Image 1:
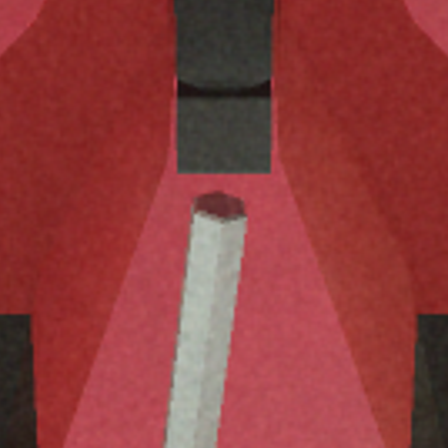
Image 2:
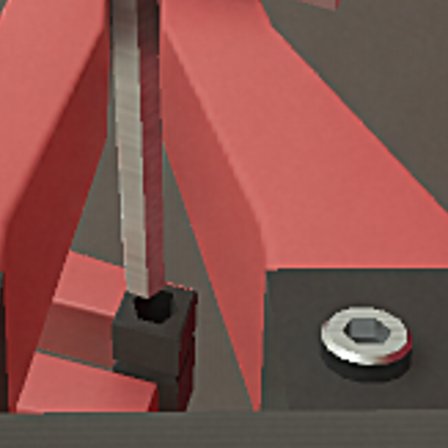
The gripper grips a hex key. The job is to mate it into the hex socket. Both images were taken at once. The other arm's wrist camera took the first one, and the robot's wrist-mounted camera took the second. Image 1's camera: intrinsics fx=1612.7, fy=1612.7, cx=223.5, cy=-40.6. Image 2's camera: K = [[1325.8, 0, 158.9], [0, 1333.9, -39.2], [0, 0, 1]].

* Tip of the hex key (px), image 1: (220, 204)
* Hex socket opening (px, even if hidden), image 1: (223, 151)
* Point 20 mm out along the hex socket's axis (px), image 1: (223, 334)
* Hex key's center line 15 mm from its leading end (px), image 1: (202, 339)
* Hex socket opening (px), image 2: (155, 305)
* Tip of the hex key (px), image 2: (144, 281)
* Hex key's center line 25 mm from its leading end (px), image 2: (139, 161)
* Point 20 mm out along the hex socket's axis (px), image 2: (156, 200)
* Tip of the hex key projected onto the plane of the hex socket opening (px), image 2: (144, 305)
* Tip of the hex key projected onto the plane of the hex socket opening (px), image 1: (219, 158)

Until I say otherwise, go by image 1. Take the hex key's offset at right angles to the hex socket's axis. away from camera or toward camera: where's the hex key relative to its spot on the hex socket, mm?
toward camera, 1.4 mm

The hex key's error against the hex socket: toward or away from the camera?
Toward

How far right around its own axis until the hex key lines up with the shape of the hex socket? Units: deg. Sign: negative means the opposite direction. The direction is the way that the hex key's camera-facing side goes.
-5

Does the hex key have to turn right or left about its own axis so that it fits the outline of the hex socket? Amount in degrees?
Left, 5°

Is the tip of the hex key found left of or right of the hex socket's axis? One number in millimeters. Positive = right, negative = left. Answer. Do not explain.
-0.4

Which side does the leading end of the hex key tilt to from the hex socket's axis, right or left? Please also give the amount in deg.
Right, 6°

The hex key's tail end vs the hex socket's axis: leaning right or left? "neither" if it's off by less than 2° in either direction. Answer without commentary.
Left

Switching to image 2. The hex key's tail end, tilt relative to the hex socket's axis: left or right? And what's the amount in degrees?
Left, 1°
